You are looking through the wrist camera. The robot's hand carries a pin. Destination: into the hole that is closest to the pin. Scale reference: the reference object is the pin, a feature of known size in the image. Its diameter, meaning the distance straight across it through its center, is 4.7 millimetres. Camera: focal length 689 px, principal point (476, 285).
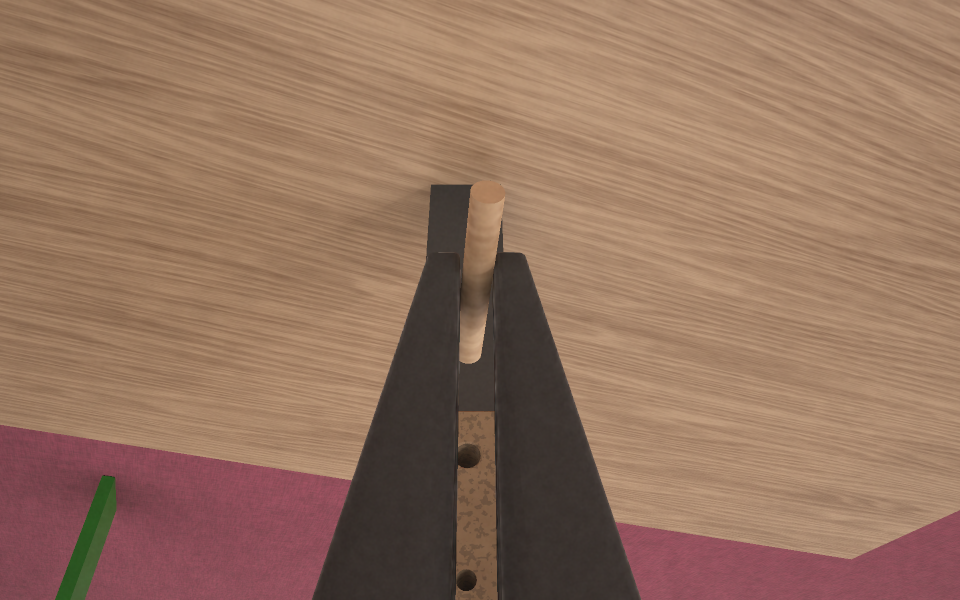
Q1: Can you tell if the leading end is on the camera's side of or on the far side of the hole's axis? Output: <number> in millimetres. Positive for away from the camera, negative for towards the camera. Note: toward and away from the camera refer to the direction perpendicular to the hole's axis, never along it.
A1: 0.0
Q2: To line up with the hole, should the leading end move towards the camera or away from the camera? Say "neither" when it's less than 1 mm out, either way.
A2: neither
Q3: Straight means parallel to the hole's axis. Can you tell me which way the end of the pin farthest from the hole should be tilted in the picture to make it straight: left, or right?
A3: Left
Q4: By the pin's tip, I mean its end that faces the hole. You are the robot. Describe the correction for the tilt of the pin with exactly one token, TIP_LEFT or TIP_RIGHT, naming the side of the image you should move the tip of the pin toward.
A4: TIP_RIGHT
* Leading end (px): (467, 352)
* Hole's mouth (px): (467, 454)
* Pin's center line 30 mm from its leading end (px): (483, 230)
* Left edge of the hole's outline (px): (454, 455)
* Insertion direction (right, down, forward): [0.00, 0.66, 0.75]
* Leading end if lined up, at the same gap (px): (465, 352)
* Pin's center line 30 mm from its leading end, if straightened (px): (465, 230)
